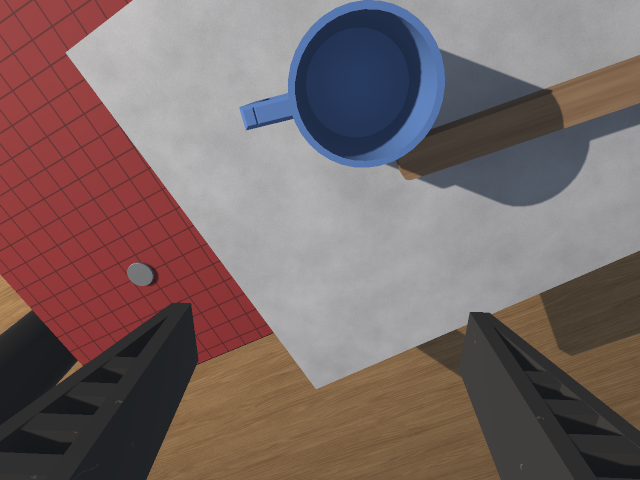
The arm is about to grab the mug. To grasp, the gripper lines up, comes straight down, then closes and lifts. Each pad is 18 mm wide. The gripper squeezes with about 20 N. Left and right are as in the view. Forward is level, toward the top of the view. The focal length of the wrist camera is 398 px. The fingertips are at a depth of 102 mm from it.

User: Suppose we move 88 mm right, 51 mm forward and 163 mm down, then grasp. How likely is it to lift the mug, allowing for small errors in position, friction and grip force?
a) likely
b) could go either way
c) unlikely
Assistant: c
